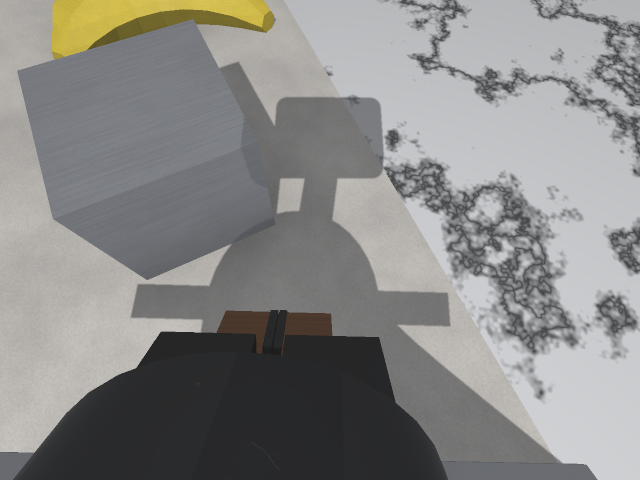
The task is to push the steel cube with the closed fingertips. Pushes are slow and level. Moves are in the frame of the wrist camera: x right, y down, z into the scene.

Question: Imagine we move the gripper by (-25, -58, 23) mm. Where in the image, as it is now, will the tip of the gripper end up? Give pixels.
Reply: (220, 161)

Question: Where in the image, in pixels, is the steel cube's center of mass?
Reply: (168, 160)

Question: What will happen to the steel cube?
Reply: It slides, and turns counterclockwise by about 10° (seen from above).
